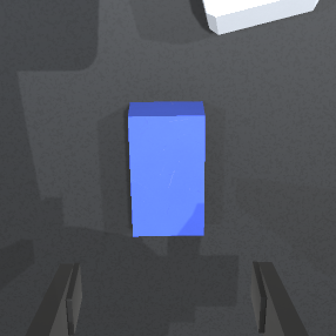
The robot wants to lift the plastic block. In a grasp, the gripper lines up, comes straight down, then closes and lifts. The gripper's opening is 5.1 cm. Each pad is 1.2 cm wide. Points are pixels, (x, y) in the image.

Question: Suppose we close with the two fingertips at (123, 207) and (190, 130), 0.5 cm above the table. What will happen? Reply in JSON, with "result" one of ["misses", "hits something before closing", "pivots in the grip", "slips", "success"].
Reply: {"result": "hits something before closing"}
